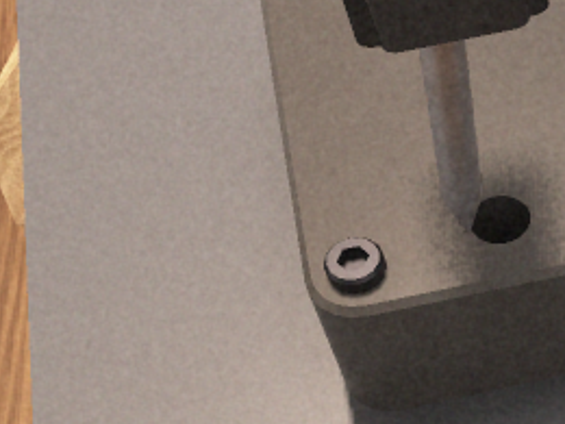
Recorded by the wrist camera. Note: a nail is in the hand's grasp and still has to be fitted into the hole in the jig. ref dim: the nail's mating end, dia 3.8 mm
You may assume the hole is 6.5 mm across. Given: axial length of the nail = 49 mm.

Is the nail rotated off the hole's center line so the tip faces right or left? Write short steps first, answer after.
Tip at [467, 230]
20 mm back along its center line: [447, 84]
If it were straight, that would be at [431, 76]
The difference has a component of 13.7 px right
At about 12.1 px/mm, that's 13.7 / 12.1 = 1.1 mm
Its tail end leans asin(1.1 / 20) = 3° that way, so its tip points left
So: Left
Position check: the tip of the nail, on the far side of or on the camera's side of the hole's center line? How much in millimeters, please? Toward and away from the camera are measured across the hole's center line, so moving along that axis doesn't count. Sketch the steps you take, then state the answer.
Tip at [467, 230], hole at [499, 219]
Gap along the axis ≈ 9.4 mm
Pushed straight in, it lands at [480, 289]
Its miss has a component of 65.6 px towards the camera
Scale that way ≈ 7.62 px/mm
Offset = 65.6 / 7.62 = 8.6 mm
So: Camera's side, 8.6 mm
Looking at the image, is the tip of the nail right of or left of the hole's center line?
Left
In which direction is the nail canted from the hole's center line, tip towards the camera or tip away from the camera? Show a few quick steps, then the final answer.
Tip at [467, 230]
20 mm back along its center line: [447, 84]
If it were straight, that would be at [431, 76]
The difference has a component of 9.4 px towards the camera
At about 8.75 px/mm, that's 9.4 / 8.75 = 1.1 mm
Its tail end leans asin(1.1 / 20) = 3° that way, so its tip points away from the camera
So: Away
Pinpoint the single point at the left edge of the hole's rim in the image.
[469, 225]
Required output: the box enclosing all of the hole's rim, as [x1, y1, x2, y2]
[469, 196, 530, 243]
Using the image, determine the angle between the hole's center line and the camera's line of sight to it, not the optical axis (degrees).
40 degrees
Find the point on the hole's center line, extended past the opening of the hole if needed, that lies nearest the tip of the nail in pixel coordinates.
[487, 157]
